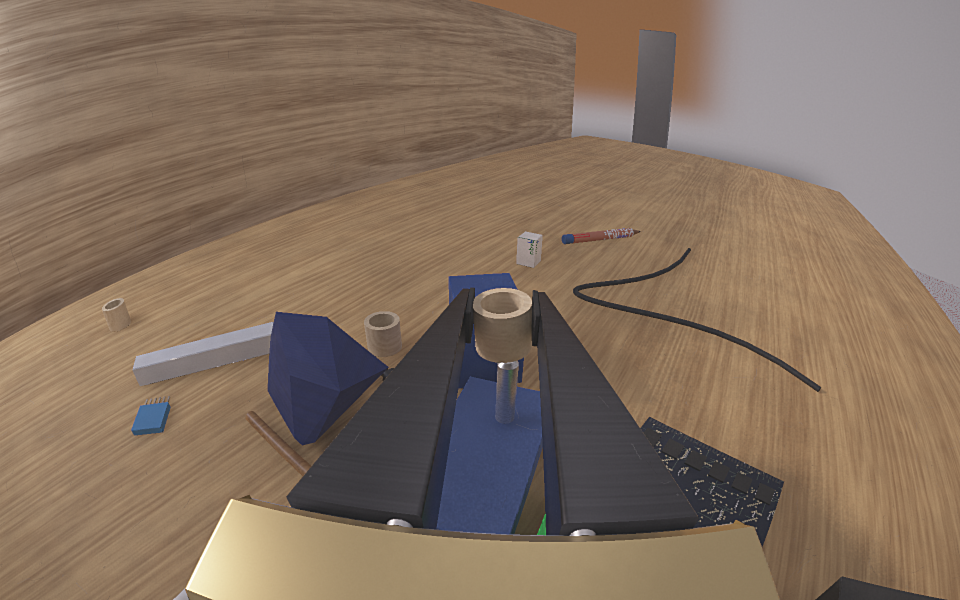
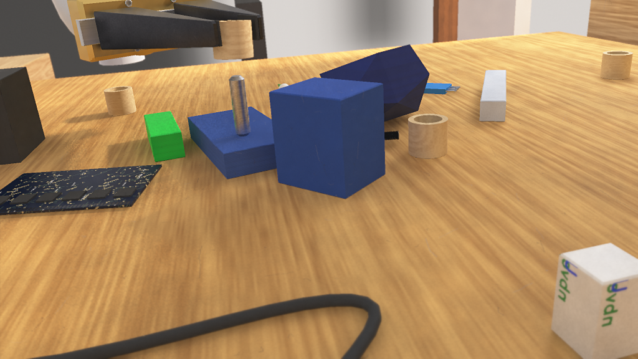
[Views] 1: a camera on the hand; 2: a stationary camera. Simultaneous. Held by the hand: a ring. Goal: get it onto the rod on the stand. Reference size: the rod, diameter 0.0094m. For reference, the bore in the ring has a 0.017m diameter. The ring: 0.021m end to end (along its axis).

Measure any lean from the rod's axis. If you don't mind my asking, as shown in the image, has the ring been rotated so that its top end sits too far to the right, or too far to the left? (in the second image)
Its top end sits 3° too far to the right.
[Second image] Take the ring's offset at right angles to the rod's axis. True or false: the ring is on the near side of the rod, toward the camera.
False
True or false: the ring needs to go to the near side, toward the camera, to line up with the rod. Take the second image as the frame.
True
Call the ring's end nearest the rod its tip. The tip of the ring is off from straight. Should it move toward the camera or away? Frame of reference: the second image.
away
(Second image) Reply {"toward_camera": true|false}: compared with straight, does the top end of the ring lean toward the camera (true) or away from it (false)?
{"toward_camera": false}
